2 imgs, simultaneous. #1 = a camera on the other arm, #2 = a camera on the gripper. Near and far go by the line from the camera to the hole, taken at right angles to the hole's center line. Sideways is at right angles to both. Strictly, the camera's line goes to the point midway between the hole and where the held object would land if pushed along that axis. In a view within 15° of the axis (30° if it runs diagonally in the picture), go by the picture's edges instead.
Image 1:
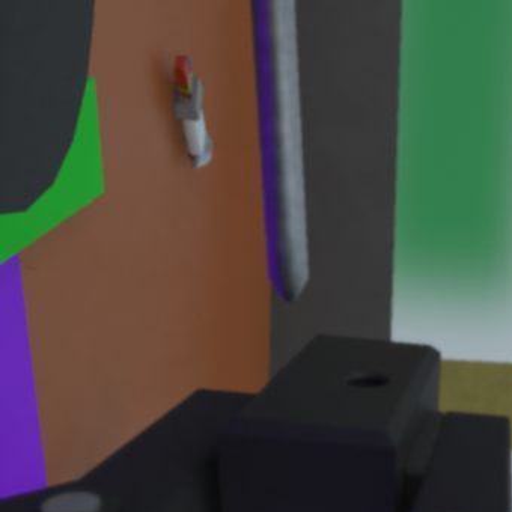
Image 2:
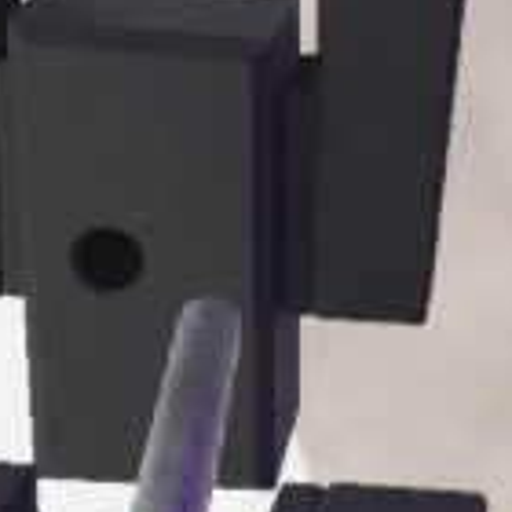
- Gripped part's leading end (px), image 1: (289, 300)
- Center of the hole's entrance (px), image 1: (366, 379)
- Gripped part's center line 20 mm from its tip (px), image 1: (279, 119)
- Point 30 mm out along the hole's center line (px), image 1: (369, 121)
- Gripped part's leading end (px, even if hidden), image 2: (214, 308)
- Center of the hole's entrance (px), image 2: (109, 262)
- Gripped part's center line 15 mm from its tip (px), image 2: (192, 409)
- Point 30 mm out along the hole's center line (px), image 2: (12, 430)
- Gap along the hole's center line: 9.1 mm
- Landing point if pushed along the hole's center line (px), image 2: (233, 264)
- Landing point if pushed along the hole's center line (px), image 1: (291, 374)

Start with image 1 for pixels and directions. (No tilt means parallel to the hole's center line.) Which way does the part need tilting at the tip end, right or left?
Left

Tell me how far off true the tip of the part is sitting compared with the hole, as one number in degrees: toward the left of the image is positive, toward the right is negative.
-2°

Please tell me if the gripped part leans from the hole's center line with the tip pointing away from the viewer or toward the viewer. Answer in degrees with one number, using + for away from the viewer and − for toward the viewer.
-5

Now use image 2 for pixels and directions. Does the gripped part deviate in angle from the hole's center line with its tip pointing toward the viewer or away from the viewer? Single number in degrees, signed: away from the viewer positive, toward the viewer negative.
-2

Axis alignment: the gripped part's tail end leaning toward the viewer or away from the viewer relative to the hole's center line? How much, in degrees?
2° away
